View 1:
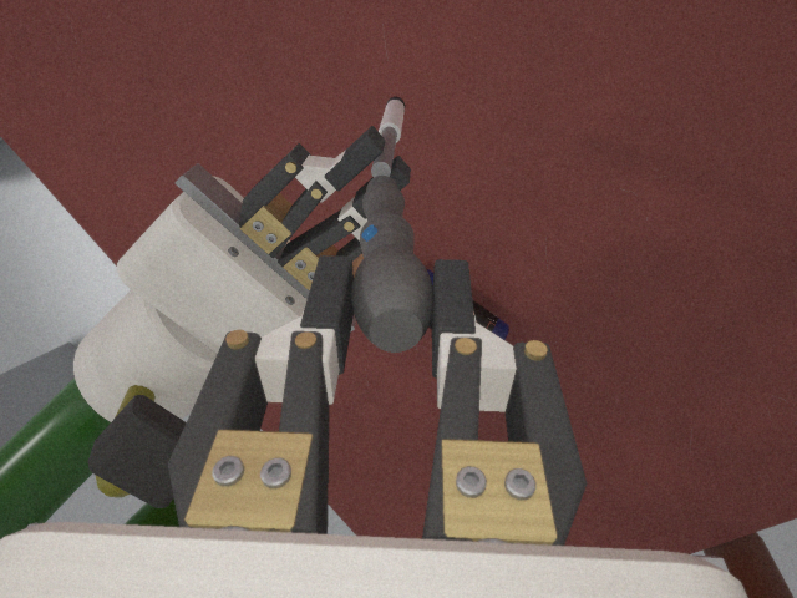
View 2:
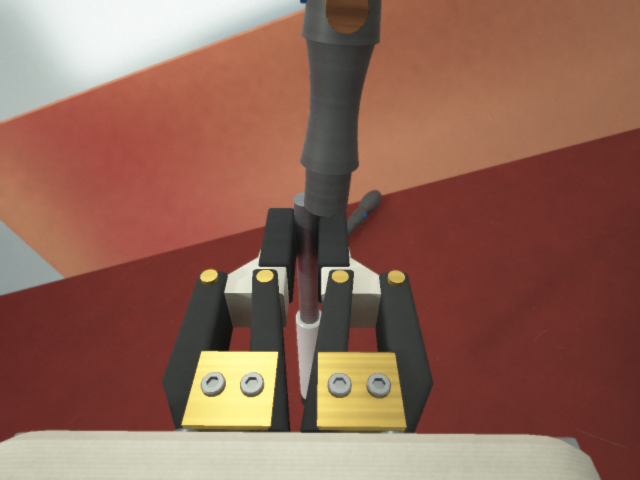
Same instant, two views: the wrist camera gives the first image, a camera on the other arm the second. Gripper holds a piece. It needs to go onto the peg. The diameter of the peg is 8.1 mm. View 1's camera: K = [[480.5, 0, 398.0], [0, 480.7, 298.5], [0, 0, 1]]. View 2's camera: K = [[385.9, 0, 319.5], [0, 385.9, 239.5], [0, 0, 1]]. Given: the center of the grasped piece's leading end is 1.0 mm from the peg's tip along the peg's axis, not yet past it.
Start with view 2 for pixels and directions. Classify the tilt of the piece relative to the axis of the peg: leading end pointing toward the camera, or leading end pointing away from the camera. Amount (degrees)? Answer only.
Toward, 4.5°

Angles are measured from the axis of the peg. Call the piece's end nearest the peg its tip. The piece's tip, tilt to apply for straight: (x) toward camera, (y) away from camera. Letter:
y

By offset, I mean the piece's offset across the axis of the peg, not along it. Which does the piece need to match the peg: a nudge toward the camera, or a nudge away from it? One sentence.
It needs a nudge away from the camera.

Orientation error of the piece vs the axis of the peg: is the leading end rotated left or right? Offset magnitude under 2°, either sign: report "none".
Left

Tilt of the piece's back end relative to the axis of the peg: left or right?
Right

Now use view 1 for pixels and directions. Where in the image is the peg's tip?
(381, 171)

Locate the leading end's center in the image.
(382, 190)

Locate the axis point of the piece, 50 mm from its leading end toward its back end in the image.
(387, 244)

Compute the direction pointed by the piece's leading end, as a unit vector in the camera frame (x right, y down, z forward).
[-0.06, -0.54, 0.84]

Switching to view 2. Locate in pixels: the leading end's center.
(325, 205)

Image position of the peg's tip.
(306, 199)

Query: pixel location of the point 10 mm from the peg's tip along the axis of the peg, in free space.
(305, 171)

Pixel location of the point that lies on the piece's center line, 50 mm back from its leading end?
(342, 18)

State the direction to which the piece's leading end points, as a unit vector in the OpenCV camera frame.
[-0.07, 0.81, 0.59]

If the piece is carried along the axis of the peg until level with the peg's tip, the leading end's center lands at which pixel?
(325, 208)

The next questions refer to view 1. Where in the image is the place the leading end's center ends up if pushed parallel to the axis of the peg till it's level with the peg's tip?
(382, 189)
